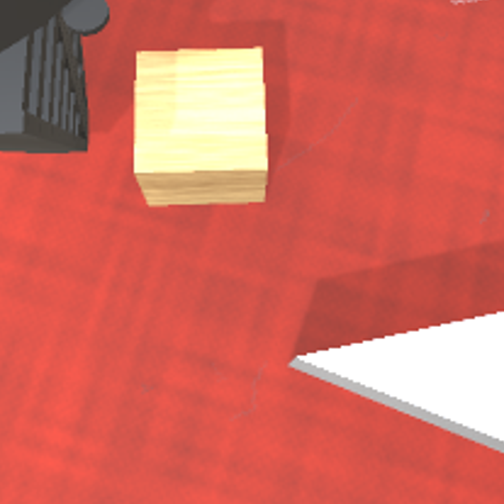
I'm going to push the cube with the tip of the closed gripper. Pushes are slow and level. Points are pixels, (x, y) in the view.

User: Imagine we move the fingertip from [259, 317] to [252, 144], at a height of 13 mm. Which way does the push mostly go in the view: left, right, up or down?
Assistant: up

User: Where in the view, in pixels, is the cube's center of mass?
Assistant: [202, 130]

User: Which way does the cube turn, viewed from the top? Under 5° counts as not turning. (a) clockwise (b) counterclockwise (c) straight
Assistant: b
